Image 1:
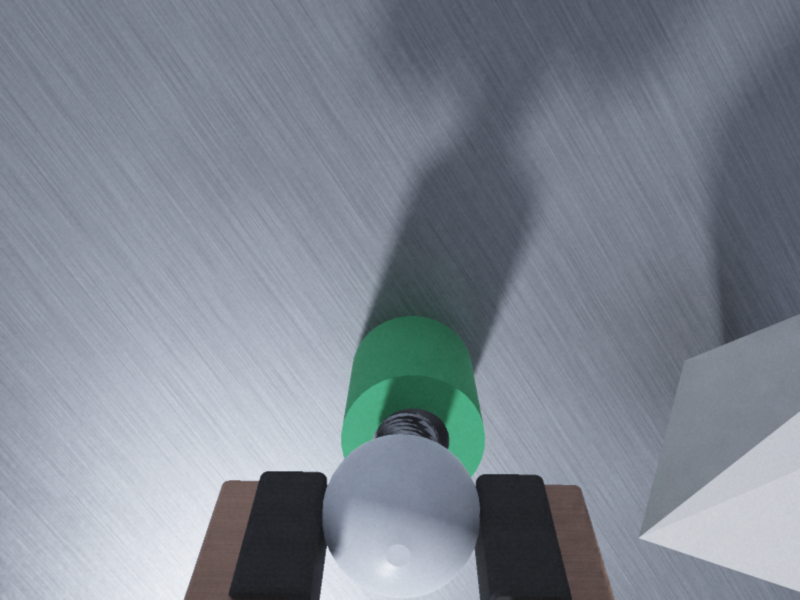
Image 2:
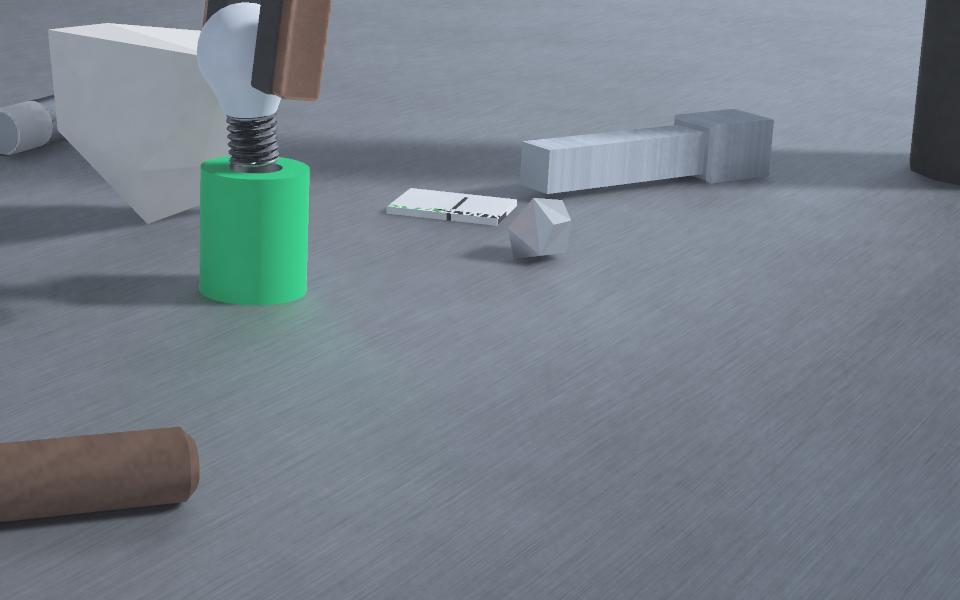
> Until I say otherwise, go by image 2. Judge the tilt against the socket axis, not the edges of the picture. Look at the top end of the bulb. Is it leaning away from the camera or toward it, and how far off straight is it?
Toward the camera, 4 degrees
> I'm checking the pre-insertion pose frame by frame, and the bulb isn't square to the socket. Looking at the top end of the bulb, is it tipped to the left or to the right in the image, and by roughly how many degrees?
To the left, about 5°
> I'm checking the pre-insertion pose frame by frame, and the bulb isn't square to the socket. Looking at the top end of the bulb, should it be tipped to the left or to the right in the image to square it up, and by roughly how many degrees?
To the right, about 5°
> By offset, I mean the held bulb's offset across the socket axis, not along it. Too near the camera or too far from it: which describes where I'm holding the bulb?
Too near the camera.
